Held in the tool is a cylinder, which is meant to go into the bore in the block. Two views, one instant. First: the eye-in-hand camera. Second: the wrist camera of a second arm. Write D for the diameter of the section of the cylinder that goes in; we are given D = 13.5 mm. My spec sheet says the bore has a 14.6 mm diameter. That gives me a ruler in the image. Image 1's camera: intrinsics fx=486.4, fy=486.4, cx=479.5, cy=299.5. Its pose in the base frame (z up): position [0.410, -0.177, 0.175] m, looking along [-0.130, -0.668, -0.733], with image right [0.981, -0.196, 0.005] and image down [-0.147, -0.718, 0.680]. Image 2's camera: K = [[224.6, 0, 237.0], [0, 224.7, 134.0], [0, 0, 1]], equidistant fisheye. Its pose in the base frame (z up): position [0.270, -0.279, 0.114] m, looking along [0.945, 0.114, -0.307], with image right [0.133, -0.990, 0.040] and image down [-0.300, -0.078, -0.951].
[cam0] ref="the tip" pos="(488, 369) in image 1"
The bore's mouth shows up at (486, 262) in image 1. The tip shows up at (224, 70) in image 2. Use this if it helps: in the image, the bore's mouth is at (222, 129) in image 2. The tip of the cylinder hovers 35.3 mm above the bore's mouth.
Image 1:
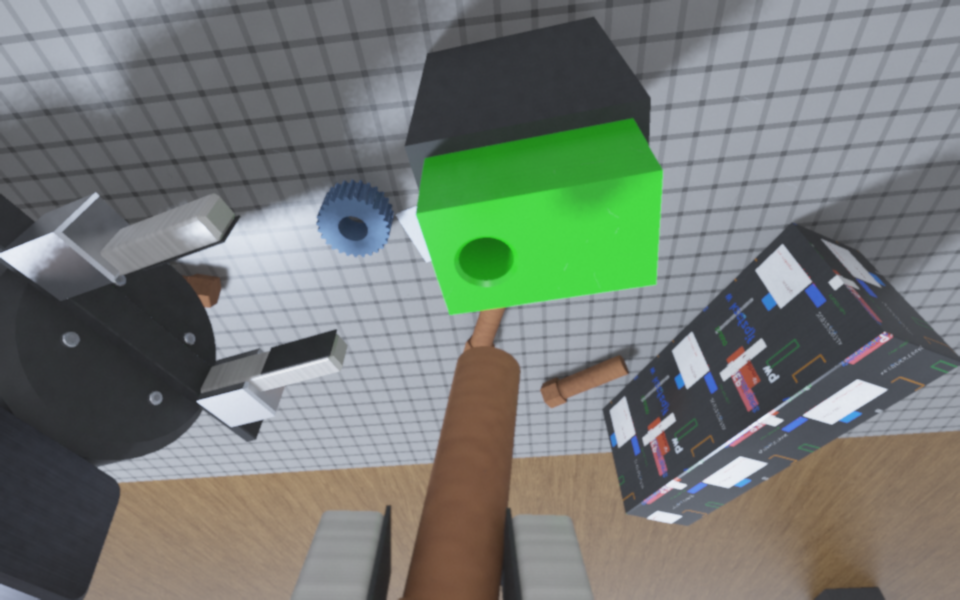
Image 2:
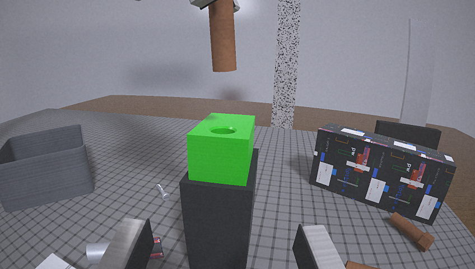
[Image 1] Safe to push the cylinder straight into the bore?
Not yet. Tilt the cylinder's back end 8 degrees to the right and 3 degrees further from the camera, pivoting on its tip. Then guide it straight in.
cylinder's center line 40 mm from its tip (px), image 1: (455, 573)
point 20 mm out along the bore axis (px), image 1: (487, 316)
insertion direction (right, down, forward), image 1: [-0.01, -0.68, 0.73]
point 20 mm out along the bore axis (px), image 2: (223, 96)
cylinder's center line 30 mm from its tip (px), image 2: (221, 17)
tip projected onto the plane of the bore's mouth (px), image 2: (223, 129)
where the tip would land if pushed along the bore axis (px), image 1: (485, 263)
